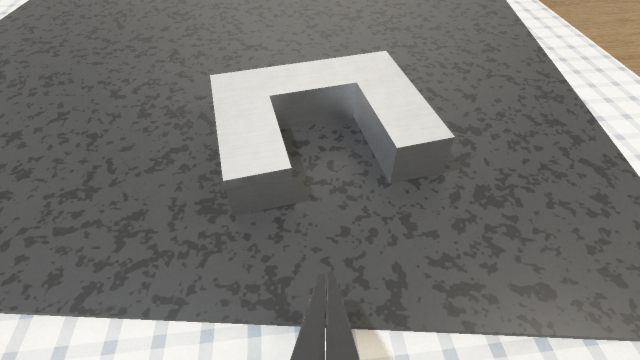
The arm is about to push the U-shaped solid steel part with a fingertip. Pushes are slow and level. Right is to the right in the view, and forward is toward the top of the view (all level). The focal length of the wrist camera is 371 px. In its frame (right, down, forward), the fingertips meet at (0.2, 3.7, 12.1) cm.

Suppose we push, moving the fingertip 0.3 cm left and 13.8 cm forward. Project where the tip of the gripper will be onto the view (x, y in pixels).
(319, 71)

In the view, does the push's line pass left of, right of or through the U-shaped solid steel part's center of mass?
Through it

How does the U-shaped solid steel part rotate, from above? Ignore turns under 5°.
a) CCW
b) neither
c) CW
b

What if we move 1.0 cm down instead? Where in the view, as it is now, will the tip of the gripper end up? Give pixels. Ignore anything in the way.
(326, 308)

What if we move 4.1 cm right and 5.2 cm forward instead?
(422, 178)

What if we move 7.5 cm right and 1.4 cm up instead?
(578, 272)

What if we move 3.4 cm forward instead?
(325, 212)

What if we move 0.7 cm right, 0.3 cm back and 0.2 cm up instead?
(350, 298)
